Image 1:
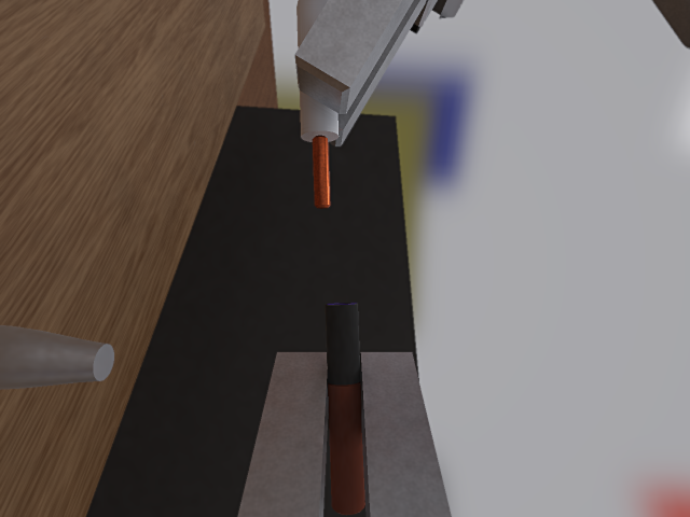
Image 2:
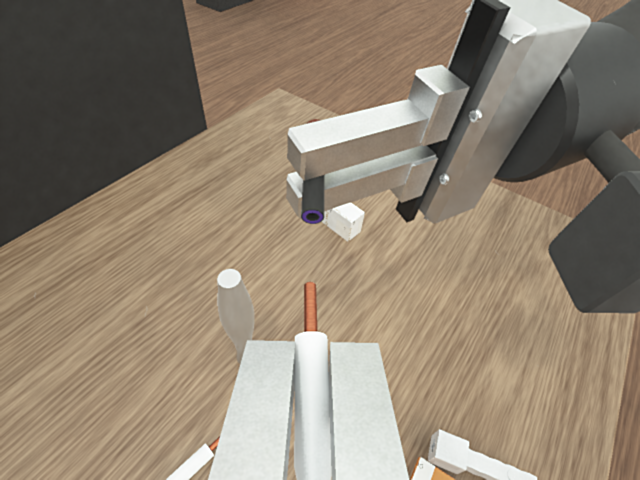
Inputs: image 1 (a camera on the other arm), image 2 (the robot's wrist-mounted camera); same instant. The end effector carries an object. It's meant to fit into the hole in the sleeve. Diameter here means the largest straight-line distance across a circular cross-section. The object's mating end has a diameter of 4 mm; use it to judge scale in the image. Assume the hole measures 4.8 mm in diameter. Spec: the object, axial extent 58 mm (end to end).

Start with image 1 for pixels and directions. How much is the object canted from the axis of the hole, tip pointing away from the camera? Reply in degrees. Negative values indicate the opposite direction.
3
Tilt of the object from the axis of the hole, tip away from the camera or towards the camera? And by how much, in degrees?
3 degrees away
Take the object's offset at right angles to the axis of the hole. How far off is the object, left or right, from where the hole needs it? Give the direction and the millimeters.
4.0 mm left
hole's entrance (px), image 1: (341,304)
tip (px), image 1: (322,207)
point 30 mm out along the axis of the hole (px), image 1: (337,185)
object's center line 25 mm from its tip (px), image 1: (319,109)
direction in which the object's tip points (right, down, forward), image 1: [0.04, 1.00, 0.00]
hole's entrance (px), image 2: (312,216)
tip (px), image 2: (309,283)
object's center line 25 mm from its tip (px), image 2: (311,361)
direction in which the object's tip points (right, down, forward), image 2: [-0.03, -0.83, 0.56]
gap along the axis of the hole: 24.5 mm
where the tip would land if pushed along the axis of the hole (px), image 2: (311,223)
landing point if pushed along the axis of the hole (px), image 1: (325,304)
